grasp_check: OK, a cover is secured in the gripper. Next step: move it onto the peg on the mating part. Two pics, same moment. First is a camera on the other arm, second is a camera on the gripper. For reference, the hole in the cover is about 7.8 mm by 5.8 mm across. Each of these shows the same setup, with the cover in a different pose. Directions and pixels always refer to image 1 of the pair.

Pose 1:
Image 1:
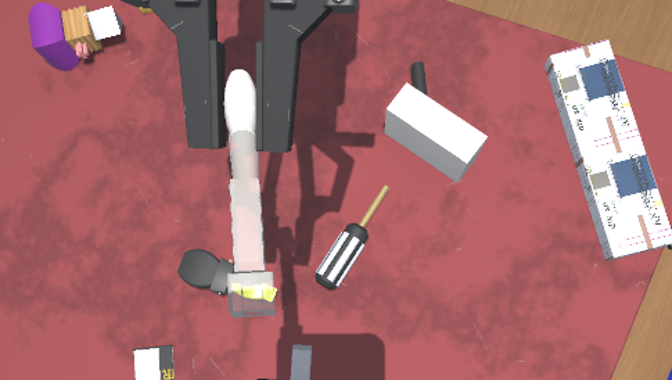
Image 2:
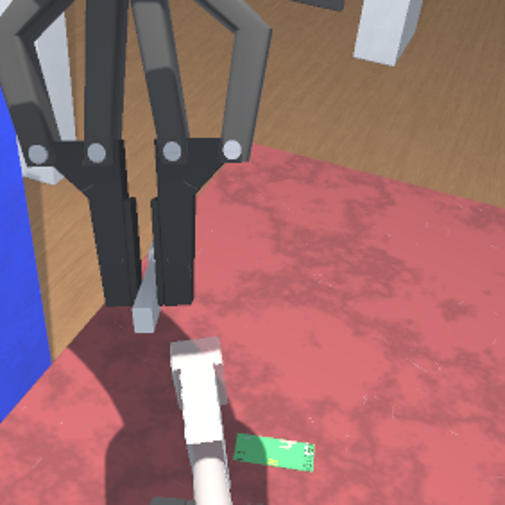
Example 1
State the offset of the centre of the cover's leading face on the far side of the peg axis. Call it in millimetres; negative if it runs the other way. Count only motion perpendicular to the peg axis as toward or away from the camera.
8.6

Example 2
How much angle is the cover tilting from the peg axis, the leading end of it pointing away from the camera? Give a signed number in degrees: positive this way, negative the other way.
-14

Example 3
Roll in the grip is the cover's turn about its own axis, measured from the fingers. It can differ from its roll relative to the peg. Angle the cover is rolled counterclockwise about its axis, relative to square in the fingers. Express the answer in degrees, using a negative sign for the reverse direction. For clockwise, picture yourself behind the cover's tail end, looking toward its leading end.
8

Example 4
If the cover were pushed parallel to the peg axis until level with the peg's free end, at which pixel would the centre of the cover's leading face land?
(252, 338)

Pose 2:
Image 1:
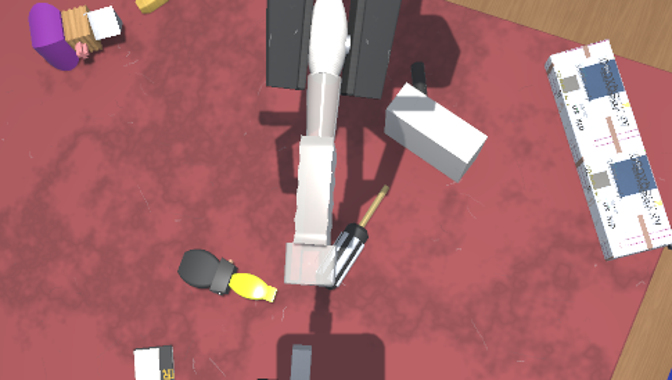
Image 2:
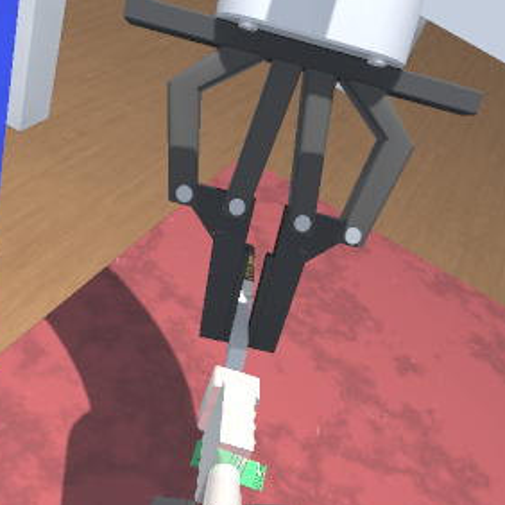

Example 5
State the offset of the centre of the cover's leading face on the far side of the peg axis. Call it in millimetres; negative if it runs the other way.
0.7

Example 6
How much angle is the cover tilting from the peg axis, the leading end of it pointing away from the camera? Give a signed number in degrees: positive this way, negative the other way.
0

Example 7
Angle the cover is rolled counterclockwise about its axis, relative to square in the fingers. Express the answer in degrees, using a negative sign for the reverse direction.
-15

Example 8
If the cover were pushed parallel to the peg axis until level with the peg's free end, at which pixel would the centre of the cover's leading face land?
(306, 347)

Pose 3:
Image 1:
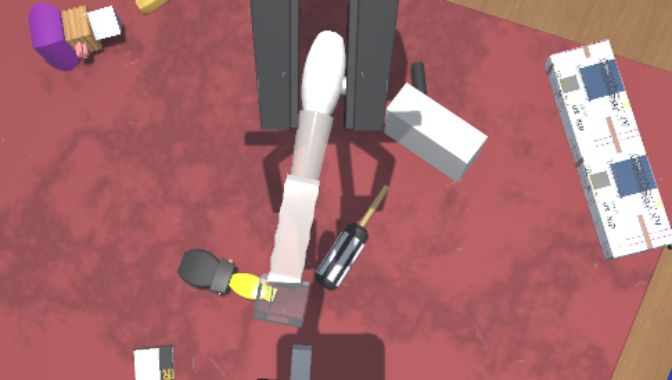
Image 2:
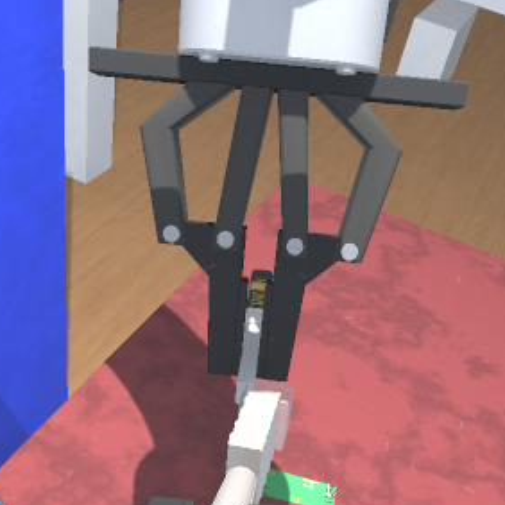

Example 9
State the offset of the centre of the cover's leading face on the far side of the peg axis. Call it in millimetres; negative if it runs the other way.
-1.8

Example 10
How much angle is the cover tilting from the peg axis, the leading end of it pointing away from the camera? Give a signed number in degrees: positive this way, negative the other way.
2

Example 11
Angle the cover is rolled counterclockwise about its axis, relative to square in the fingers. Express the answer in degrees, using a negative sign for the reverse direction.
0

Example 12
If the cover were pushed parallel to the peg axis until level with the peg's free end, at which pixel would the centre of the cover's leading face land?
(276, 347)

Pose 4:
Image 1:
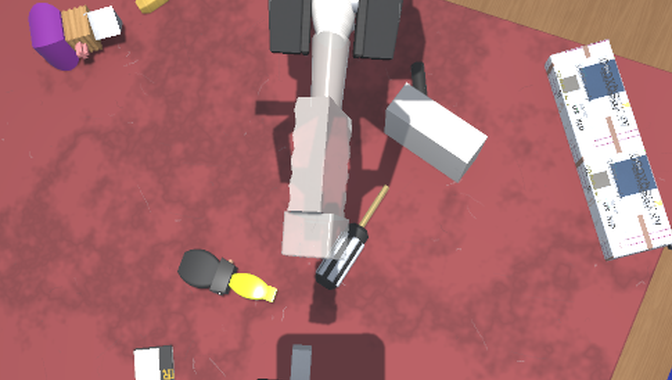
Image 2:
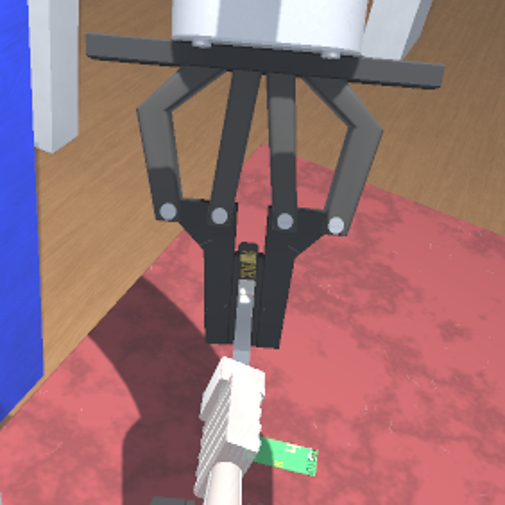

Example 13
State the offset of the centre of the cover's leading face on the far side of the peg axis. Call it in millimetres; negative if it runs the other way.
-7.2

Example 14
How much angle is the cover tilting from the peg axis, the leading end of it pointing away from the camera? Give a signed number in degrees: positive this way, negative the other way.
-2

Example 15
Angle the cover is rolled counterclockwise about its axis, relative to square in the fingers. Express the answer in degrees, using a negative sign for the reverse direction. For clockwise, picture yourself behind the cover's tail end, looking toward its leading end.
-20

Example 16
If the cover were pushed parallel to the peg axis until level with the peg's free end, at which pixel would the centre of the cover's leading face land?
(307, 353)

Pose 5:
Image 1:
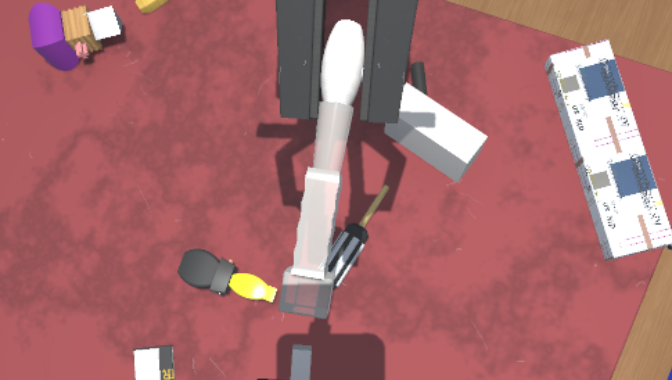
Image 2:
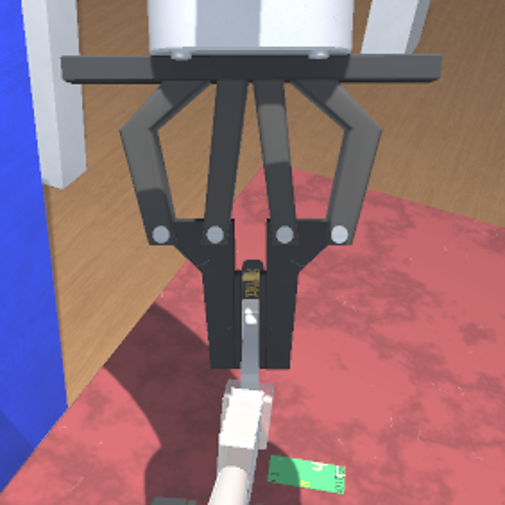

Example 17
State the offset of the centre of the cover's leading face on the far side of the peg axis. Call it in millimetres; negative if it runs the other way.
0.0

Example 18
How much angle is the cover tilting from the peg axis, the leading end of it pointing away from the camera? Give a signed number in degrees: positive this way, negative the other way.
4

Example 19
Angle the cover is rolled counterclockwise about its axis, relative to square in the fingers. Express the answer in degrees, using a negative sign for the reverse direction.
0

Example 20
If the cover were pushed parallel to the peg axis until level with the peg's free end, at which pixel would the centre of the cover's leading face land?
(302, 347)

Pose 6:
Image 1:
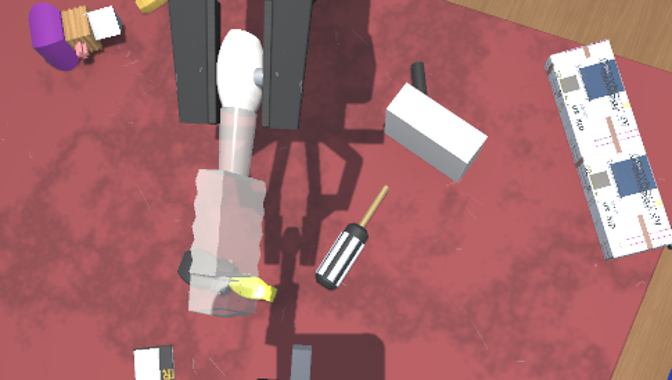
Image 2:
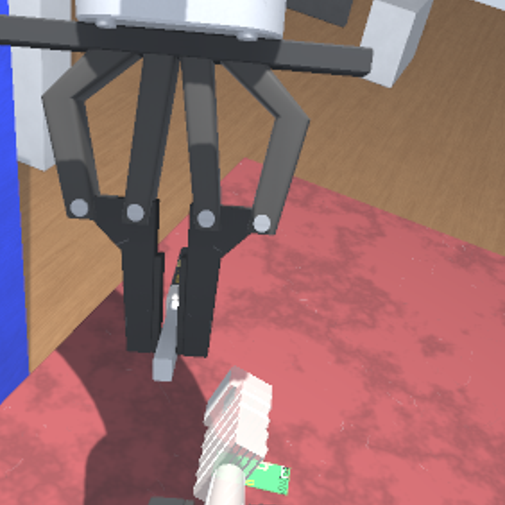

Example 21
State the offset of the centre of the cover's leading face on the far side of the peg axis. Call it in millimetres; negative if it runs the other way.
2.8

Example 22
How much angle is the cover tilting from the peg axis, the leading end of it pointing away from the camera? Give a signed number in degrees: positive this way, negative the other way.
1

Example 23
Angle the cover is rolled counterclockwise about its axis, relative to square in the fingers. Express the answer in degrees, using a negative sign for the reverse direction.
-27

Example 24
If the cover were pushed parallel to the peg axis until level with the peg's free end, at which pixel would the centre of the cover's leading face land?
(221, 341)
